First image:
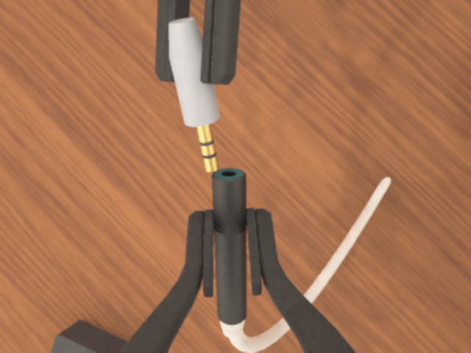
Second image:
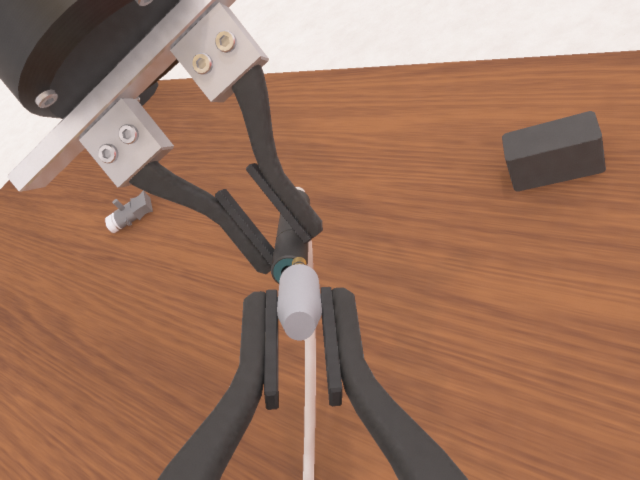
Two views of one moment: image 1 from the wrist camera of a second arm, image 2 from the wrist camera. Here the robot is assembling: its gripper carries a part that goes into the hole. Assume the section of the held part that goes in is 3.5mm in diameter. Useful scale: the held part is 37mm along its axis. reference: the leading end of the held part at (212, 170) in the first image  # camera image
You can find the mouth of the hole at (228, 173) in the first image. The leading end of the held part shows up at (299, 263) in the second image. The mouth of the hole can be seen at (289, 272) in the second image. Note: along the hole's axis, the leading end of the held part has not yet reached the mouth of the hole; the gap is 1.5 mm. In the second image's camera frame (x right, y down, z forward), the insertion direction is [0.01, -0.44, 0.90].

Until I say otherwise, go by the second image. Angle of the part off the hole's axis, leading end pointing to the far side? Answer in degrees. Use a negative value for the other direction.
10
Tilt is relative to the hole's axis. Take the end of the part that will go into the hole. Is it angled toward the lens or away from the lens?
Away from the lens
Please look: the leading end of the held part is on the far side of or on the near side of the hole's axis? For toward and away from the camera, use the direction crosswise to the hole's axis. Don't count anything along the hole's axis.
Near side
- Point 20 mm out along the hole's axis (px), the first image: (227, 96)
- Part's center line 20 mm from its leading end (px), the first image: (197, 95)
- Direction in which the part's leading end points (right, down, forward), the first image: [0.16, 0.86, 0.49]
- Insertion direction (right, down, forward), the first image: [0.02, 0.92, 0.39]
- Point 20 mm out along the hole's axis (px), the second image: (284, 317)
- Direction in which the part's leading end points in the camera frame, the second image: [-0.03, -0.27, 0.96]
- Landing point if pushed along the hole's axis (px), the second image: (299, 260)
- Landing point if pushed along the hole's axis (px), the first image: (212, 175)
